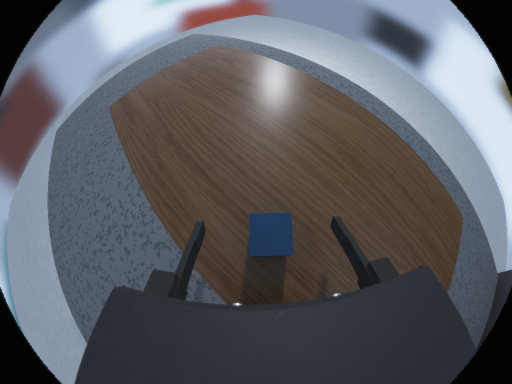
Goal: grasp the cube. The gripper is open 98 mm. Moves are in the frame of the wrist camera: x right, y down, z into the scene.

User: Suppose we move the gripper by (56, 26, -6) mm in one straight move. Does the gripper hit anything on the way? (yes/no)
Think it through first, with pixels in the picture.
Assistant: Path of the gripper's tip: (269, 225) to (339, 255)
Height above the table: 23 mm to 18 mm
After 38 mm, a finger hits the cube at (250, 256).
Answer: yes
